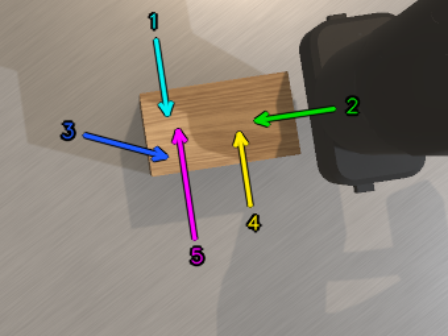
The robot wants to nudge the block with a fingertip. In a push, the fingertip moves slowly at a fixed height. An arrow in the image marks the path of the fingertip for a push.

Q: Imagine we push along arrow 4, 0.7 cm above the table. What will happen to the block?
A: It slides, and turns counterclockwise by about 40° (seen from above).
